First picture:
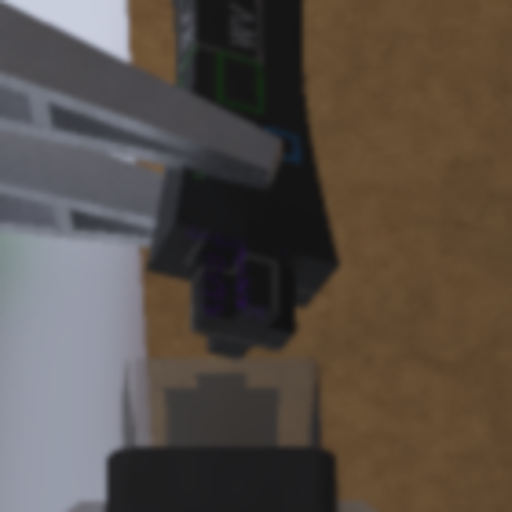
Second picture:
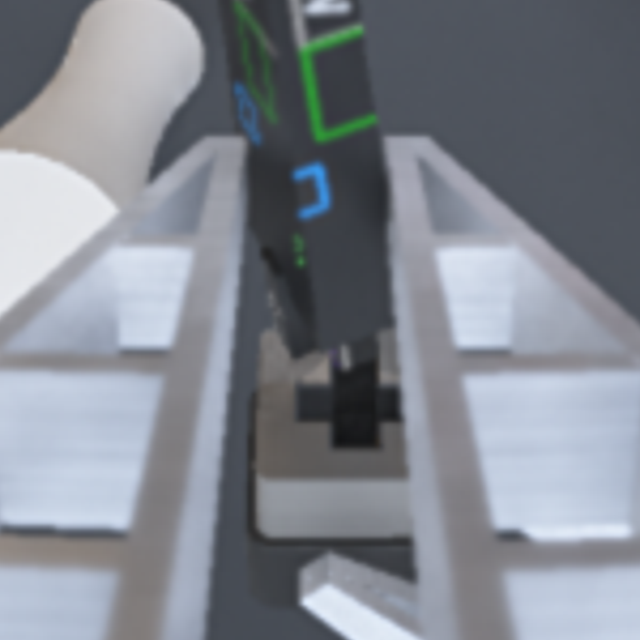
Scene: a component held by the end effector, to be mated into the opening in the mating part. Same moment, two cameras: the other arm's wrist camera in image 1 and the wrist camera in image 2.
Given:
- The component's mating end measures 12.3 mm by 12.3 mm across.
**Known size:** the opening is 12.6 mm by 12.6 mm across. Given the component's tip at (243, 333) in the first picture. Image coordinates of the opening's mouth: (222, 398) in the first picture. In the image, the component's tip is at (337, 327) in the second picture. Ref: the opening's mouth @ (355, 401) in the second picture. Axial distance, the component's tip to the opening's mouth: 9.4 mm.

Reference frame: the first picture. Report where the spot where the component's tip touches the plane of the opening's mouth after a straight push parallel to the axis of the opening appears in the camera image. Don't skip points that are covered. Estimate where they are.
(244, 405)

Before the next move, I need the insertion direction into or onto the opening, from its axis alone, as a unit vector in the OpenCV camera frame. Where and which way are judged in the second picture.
[0.01, 0.81, 0.59]

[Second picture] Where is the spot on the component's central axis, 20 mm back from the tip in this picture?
(315, 190)

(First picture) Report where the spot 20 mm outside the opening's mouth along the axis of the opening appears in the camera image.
(222, 249)

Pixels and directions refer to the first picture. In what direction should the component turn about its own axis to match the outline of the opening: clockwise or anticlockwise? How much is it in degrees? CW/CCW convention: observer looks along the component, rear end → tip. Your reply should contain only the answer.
23° clockwise

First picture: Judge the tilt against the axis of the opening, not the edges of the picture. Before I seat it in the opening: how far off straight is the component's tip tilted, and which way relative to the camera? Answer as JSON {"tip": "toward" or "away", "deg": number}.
{"tip": "toward", "deg": 7}

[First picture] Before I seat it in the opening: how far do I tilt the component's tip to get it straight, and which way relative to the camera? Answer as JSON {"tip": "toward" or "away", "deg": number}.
{"tip": "away", "deg": 7}

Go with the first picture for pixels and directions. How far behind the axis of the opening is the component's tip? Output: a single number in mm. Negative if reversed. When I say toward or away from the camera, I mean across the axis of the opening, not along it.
2.0

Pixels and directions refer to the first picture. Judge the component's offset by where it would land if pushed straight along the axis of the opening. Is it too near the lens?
No

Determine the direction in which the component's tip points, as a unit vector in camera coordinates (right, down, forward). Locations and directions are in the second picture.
[0.12, 0.80, 0.58]

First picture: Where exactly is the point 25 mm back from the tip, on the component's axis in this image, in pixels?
(241, 176)

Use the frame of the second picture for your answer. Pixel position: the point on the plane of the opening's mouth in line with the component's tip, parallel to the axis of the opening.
(336, 383)

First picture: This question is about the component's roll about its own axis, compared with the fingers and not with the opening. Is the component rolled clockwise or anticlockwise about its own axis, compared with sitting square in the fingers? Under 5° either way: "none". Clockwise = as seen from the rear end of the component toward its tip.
Anticlockwise

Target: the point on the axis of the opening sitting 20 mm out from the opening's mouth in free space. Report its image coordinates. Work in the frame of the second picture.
(358, 275)

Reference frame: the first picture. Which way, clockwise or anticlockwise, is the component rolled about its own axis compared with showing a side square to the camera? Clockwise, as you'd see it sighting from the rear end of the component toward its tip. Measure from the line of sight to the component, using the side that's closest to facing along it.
Anticlockwise

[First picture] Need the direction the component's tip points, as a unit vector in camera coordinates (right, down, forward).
[0.00, 0.87, -0.49]

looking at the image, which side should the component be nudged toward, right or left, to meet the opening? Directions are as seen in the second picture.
right

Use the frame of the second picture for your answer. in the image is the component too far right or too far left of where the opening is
too far left
